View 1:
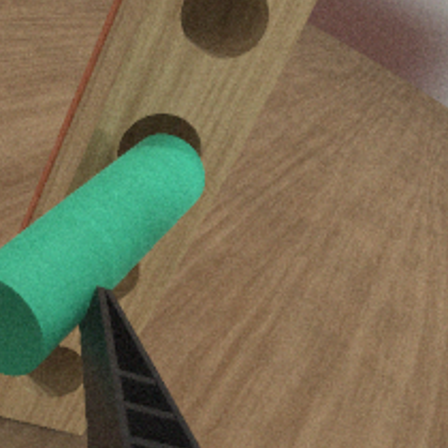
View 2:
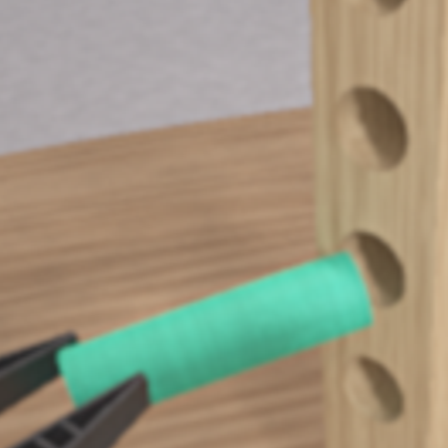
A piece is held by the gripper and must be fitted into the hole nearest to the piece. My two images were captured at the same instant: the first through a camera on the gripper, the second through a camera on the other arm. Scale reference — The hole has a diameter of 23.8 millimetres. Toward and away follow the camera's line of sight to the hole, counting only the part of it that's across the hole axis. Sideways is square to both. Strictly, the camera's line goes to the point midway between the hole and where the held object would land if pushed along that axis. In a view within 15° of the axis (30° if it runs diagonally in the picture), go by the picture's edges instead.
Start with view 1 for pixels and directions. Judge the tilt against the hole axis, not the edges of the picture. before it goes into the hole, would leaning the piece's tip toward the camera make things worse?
no
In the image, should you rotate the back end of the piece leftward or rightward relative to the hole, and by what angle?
Rightward, 29°
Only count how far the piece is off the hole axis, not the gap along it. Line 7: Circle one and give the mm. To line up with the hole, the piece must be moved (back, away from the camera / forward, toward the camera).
Forward, toward the camera, 2.2 mm
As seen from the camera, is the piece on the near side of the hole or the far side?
far
